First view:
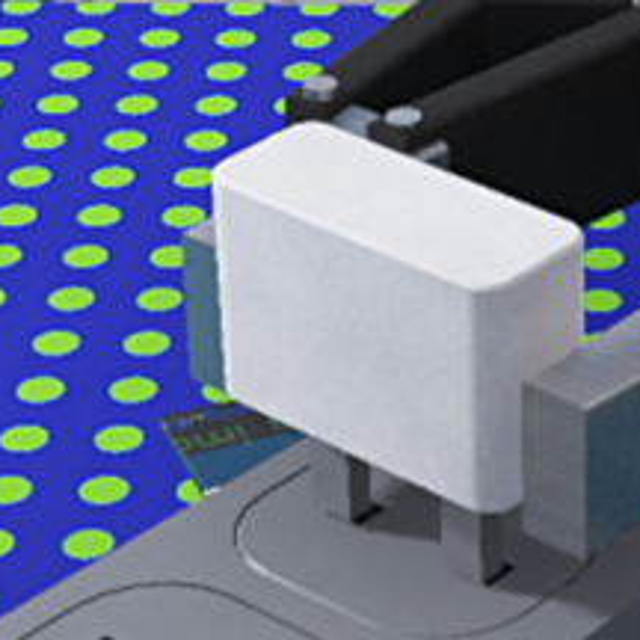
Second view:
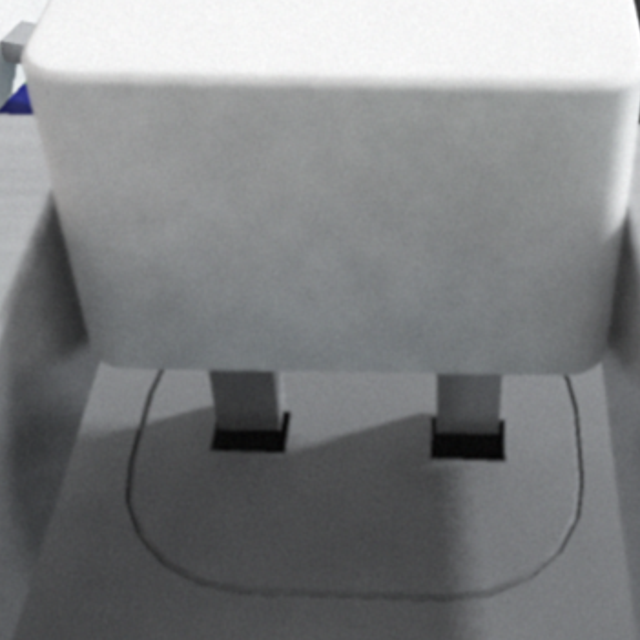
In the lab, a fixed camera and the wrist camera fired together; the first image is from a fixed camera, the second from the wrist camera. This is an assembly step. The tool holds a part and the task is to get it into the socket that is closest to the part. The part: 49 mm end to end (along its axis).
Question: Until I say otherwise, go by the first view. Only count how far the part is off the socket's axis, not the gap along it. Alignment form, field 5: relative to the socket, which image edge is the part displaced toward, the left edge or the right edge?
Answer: Left edge
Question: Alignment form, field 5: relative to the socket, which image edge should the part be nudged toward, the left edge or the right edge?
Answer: Right edge
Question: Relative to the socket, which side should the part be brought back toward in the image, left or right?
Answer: Right
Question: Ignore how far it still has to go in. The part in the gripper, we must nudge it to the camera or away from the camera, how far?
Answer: Away from the camera, 1 mm.
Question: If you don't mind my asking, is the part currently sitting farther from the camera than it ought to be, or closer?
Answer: closer
